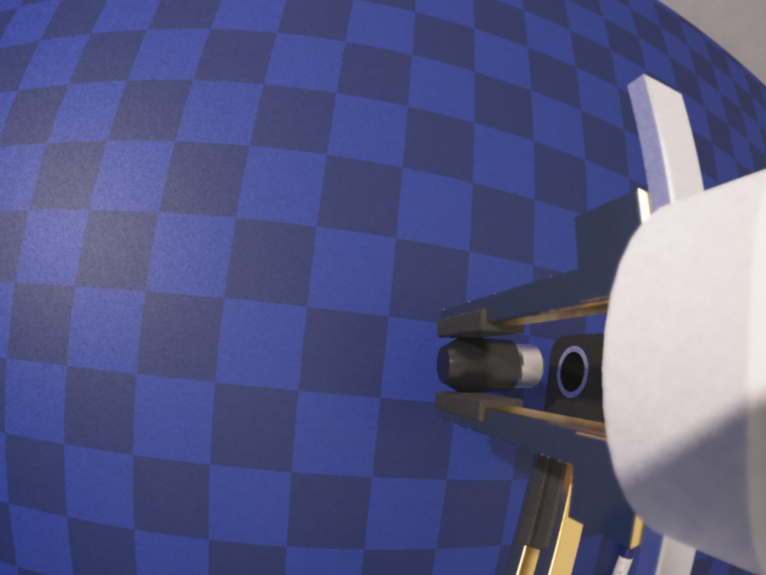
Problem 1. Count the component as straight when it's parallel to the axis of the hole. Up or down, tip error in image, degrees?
Up 5°

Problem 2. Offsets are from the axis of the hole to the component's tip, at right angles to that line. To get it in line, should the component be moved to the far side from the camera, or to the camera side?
To the far side from the camera, 4 mm.
